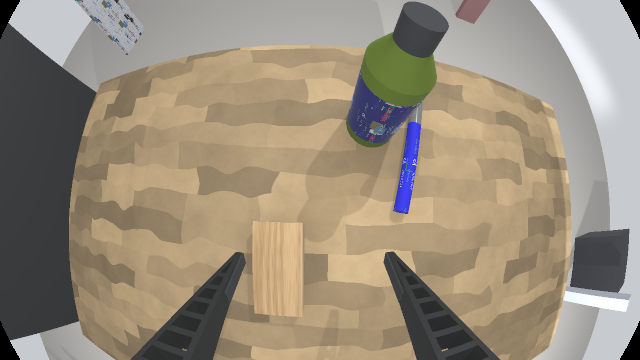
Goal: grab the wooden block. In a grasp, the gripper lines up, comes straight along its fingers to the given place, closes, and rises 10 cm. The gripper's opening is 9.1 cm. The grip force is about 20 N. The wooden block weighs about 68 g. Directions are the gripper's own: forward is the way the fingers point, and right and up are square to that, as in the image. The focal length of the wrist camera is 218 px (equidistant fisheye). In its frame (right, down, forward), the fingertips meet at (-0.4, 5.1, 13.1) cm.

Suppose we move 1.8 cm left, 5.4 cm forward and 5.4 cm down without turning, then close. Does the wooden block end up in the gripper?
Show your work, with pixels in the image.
Open fingertips: (252, 264) and (343, 265)
Their height above the table: 0.7 cm
Way in: clear.
The fingers overlap it by 2.7 cm from their tips.
Width at the pads: 4.4 cm
Once gripped, the pads press on it head-on.
Weight: about 68 g
Center of mass: (279, 267)
The pads can hold that.
Answer: Yes
